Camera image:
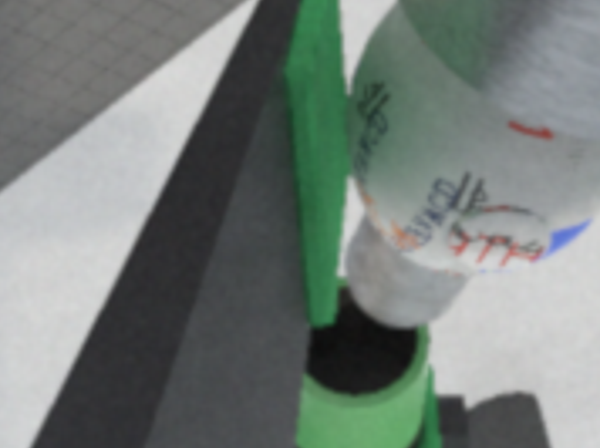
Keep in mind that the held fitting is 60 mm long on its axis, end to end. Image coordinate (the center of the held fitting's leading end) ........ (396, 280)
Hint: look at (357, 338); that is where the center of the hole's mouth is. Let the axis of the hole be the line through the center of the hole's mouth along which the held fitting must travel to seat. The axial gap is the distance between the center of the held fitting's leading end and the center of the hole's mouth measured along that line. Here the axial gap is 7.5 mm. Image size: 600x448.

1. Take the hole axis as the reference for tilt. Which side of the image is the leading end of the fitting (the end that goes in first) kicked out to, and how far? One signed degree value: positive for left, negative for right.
16°
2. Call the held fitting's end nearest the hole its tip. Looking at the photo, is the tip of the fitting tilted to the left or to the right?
To the left.
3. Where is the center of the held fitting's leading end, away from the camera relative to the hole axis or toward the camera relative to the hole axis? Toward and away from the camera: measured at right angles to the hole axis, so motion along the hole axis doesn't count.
away
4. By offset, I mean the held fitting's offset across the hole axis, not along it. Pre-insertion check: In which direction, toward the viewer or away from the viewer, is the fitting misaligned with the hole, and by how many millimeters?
Away from the viewer, 2.5 mm
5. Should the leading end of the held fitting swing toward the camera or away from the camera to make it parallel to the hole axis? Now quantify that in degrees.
away, 1°
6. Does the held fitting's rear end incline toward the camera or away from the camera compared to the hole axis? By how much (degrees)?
away, 1°
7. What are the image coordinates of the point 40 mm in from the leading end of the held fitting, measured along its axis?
(540, 30)
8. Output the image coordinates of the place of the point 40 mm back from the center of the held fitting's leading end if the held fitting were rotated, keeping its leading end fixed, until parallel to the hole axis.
(416, 14)
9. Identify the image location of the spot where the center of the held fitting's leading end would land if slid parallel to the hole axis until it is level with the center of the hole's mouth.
(393, 319)
